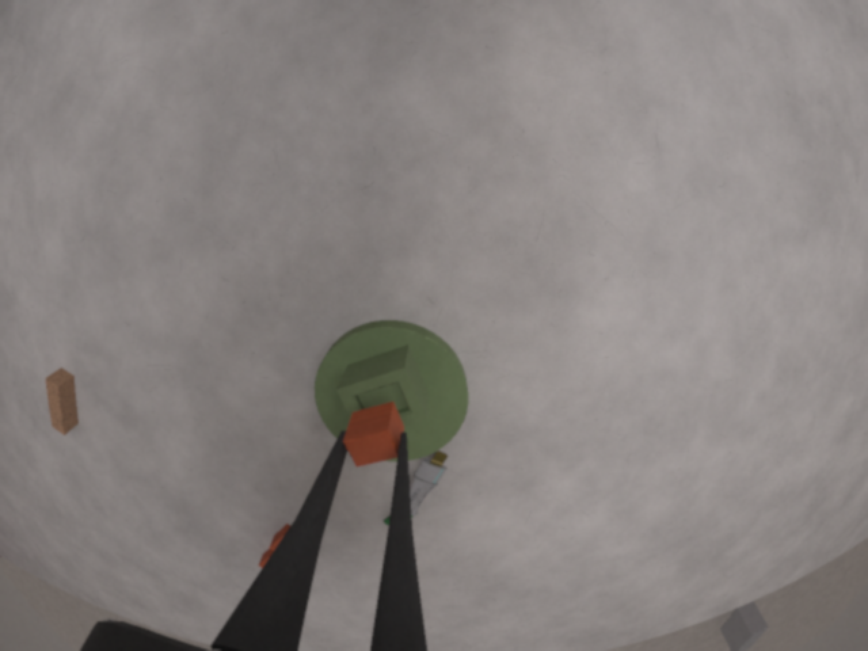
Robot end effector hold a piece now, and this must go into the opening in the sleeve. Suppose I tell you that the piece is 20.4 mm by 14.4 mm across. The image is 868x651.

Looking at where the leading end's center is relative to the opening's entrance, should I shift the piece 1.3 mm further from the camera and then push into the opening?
No. That move goes the wrong way. Move the piece 1.3 mm nearer to the camera. Then slide it straight in.
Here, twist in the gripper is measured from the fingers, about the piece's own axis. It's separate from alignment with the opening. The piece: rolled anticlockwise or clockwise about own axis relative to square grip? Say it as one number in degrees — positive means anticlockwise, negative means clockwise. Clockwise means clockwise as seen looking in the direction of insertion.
18.1
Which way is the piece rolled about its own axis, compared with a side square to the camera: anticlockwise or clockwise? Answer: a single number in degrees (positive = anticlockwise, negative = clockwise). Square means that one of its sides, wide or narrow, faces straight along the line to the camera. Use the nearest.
32.5
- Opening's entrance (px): (381, 404)
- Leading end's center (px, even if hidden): (378, 418)
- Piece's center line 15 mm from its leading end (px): (374, 437)
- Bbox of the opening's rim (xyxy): [354, 384, 409, 424]
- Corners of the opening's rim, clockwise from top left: (354, 397), (396, 384), (409, 412), (367, 424)
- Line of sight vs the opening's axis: 31.5°
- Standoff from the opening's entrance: 10.6 mm
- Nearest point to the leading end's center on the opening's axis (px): (379, 416)
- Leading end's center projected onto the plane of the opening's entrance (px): (381, 407)
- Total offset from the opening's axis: 1.3 mm
